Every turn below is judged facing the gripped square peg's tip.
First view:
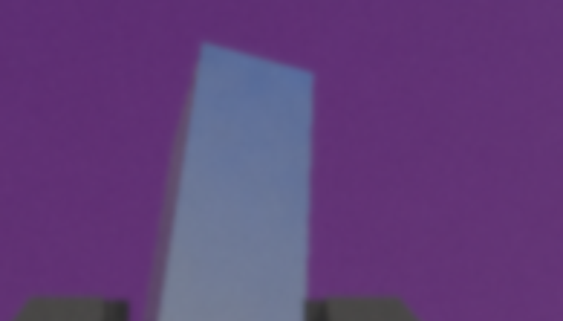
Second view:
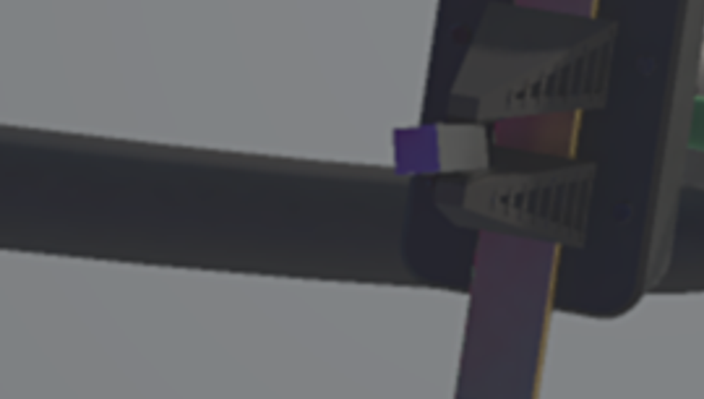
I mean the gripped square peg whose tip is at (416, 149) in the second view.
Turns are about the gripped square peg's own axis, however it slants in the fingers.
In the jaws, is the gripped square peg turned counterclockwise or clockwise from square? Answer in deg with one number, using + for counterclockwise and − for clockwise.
15
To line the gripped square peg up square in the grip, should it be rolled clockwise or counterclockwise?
Clockwise
